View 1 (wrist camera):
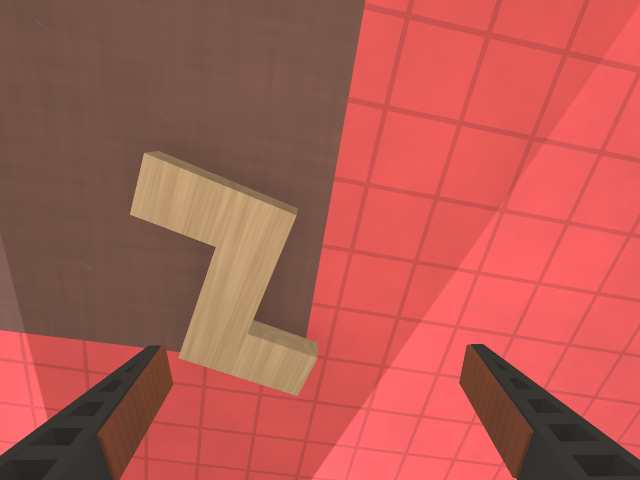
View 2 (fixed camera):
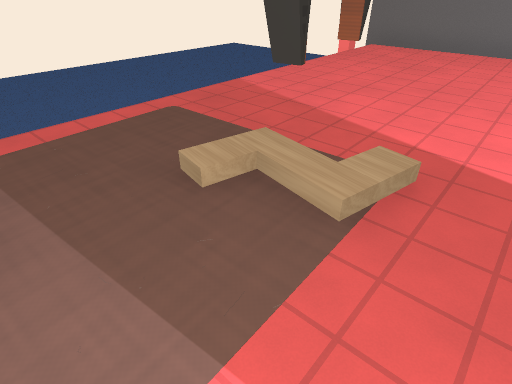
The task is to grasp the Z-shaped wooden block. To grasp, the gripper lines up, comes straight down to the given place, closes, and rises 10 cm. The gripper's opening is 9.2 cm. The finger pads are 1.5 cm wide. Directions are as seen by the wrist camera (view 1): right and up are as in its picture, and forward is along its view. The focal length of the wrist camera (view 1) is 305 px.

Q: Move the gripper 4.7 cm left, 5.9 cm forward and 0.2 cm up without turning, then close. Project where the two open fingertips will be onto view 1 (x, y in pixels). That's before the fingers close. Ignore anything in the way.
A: (136, 313) and (317, 312)

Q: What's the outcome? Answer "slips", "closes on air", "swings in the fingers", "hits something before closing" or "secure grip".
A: secure grip

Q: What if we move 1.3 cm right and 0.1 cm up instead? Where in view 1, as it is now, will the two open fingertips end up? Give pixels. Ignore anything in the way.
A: (212, 363) and (504, 361)
